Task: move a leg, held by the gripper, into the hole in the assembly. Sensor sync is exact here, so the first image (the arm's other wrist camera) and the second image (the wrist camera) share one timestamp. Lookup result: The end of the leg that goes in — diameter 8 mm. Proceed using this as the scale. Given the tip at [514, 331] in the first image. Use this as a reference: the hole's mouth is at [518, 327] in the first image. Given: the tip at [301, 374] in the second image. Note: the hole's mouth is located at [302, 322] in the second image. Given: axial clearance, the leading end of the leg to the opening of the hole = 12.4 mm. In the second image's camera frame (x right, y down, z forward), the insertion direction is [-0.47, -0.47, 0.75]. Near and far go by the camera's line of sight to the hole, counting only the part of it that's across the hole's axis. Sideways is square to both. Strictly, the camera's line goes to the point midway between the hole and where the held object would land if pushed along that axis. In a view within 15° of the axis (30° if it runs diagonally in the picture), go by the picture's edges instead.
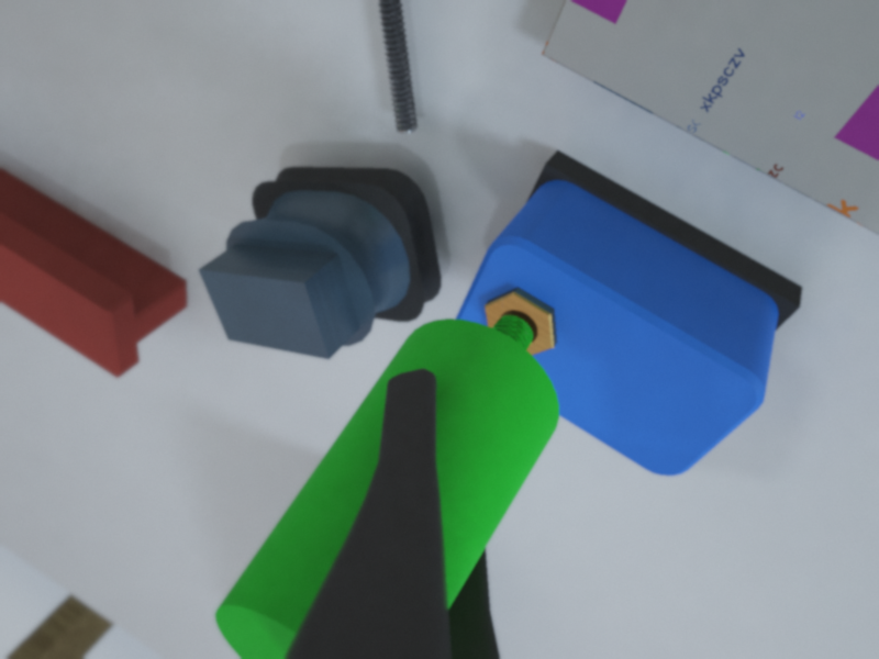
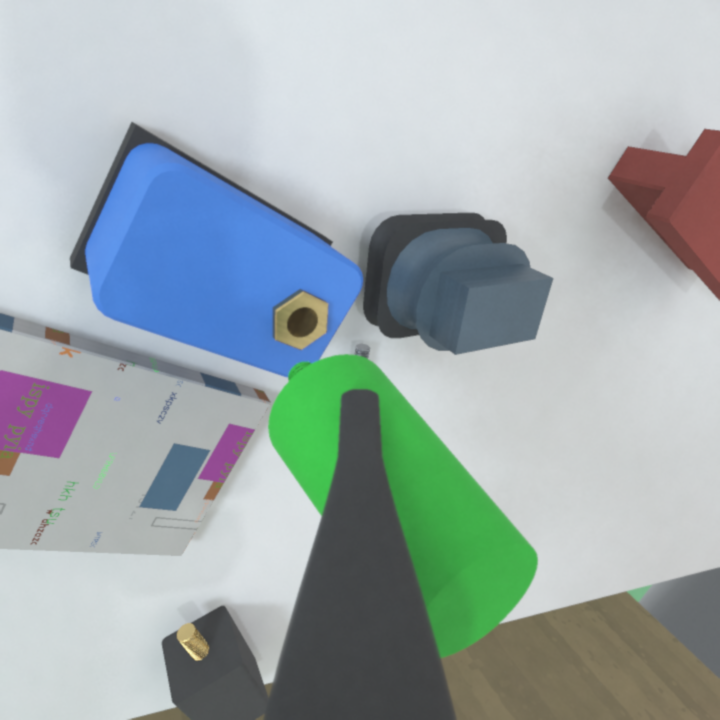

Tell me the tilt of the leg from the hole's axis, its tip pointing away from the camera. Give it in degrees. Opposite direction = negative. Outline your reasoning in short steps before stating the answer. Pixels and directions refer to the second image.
Tip at [301, 374]
50 mm back along its center line: [406, 509]
If it were straight, that would be at [407, 511]
The difference has a component of 1.7 px nearer to the camera
At about 3.1 px/mm, that's 1.7 / 3.1 = 0.5 mm
Its tail end leans asin(0.5 / 50) = 1° that way, so its tip points further from the camera
=> 1
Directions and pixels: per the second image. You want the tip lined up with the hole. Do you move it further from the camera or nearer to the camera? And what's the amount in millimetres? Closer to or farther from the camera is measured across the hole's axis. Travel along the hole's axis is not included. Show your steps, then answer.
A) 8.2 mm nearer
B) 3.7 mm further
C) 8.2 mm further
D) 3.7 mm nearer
The second image: tip at [301, 374], hole at [302, 322]
The first image: tip at [514, 331], hole at [518, 327]
Let g be the gap along the axis, d the offset away from the second image's camera, and s the offset to the right in the second image
s ≈ -8.9 mm
In the second image it looks 9.6 mm out along the axis: 0.56 g + 0.83 d + 0.05 s = 9.6
In the first image it looks 1.0 mm out along the axis: 0.66 g - 0.27 d + 0.7 s = 1.0
Solving: g = 12.5 mm, d = 3.7 mm
=> D
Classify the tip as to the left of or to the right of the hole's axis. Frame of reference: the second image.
Left
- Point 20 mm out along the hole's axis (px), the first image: [480, 384]
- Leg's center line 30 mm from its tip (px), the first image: [445, 437]
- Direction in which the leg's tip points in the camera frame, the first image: [0.45, -0.56, 0.69]
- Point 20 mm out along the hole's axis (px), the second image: [334, 356]
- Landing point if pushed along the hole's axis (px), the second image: [284, 351]
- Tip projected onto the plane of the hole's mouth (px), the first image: [536, 297]
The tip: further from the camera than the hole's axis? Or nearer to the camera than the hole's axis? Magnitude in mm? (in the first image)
Nearer, 9.6 mm
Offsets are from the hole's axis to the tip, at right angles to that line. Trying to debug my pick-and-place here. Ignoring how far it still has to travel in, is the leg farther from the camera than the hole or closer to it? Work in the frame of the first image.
Closer
